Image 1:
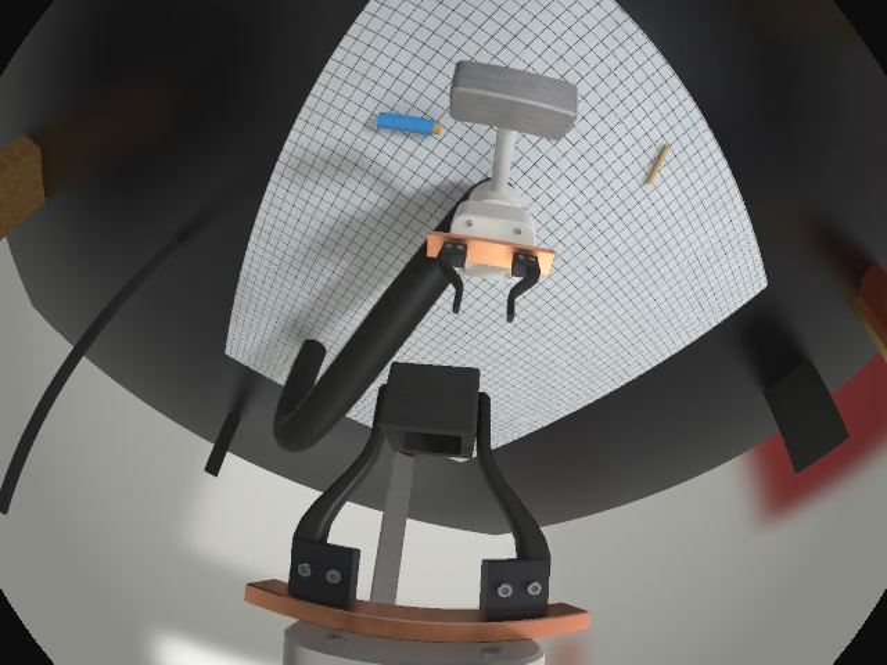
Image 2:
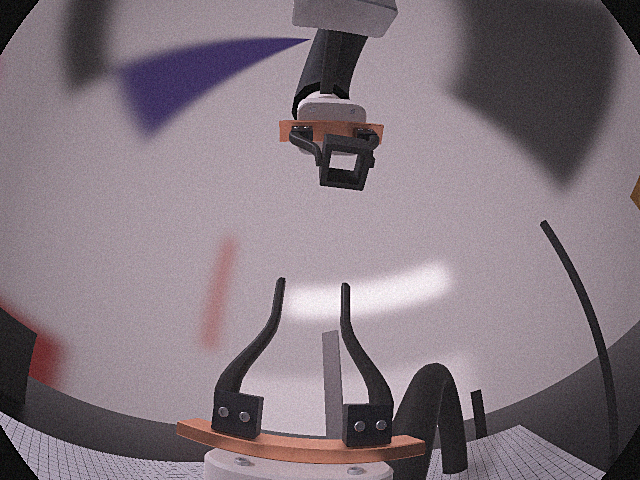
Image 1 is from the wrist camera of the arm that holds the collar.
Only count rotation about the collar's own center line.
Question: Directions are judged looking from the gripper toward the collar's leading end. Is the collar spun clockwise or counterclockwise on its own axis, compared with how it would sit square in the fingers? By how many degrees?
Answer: counterclockwise, 6°
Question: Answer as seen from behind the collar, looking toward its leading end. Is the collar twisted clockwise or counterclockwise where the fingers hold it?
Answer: counterclockwise
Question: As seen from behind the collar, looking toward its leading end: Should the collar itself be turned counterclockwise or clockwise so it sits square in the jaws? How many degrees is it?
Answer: clockwise, 6°
